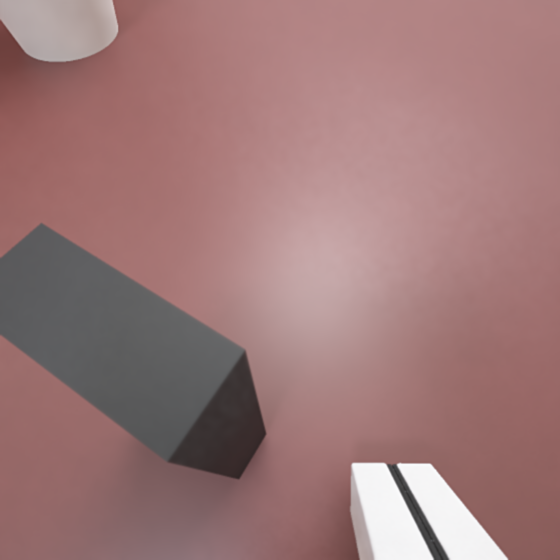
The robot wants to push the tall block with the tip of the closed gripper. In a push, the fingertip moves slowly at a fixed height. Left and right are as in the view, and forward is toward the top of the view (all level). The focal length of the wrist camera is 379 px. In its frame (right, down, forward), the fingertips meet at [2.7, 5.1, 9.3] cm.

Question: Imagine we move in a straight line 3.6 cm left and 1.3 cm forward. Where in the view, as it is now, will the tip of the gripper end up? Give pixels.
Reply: [247, 433]

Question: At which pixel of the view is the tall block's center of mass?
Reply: [173, 393]

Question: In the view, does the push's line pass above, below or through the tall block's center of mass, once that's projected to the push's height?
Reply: Through it

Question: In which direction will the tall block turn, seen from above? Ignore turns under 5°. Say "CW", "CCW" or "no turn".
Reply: no turn

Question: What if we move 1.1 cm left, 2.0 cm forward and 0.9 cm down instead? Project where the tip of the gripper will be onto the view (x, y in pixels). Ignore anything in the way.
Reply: [335, 409]

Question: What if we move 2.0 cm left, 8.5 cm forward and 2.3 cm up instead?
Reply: [304, 164]
